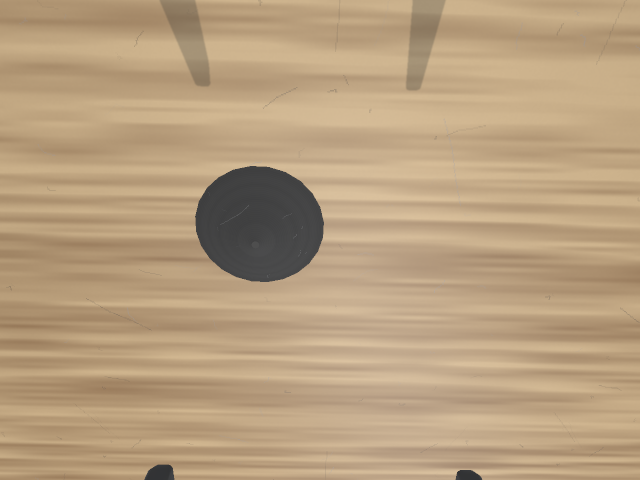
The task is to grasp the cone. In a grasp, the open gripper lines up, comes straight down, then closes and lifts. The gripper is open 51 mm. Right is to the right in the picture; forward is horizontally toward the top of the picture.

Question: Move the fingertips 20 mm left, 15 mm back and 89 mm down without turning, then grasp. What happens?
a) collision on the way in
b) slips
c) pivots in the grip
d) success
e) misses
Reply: e

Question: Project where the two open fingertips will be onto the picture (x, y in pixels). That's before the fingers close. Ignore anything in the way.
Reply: (183, 286) and (335, 289)
